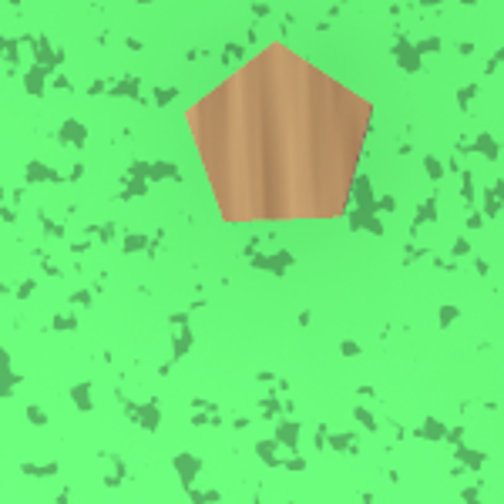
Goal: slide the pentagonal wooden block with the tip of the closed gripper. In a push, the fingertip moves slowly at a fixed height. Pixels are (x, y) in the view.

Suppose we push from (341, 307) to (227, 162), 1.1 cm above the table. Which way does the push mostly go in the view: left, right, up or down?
up

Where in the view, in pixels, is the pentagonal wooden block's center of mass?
(282, 141)

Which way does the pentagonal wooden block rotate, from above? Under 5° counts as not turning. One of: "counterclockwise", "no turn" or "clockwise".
clockwise
